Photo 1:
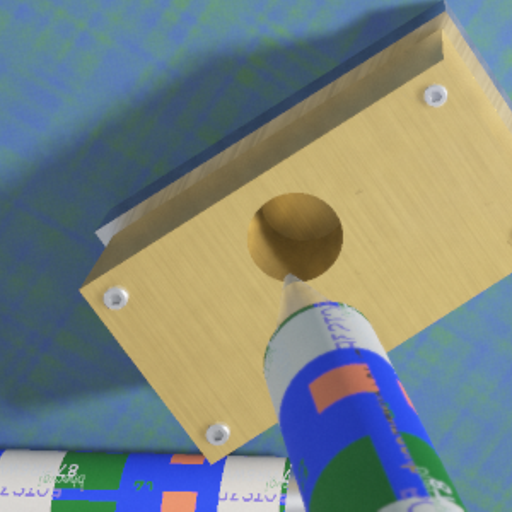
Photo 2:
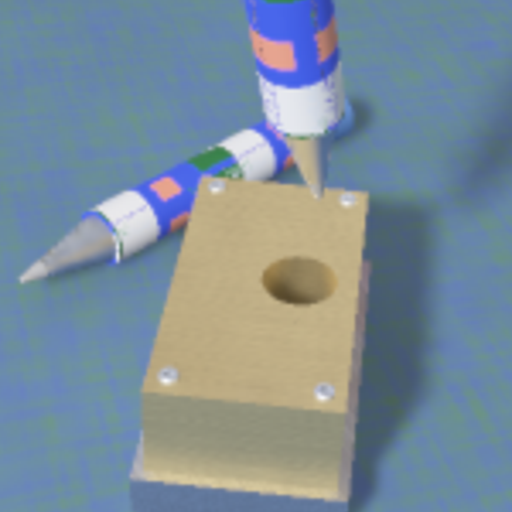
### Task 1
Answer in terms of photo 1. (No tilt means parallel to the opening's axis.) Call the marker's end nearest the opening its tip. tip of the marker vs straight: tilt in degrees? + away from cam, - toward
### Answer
+4°
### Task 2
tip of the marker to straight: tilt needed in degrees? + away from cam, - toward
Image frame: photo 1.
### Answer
-4°
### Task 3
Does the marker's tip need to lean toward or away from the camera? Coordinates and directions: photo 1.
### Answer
It needs to lean toward the camera.
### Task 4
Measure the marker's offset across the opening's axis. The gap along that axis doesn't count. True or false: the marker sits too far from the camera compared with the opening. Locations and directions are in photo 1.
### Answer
False
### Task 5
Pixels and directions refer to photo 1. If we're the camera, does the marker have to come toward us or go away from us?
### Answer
away from us
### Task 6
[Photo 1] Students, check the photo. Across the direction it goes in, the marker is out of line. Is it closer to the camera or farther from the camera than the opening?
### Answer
Closer
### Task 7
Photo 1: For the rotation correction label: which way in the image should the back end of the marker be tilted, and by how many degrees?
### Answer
Left, 15°
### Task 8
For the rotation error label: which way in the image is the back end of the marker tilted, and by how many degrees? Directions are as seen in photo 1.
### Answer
Right, 15°
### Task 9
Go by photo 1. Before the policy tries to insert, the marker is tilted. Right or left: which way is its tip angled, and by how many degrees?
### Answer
Left, 15 degrees
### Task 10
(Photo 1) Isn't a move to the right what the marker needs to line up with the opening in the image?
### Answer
No
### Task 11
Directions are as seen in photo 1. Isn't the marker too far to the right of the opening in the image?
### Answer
Yes
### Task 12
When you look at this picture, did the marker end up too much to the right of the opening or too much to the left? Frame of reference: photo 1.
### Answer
right
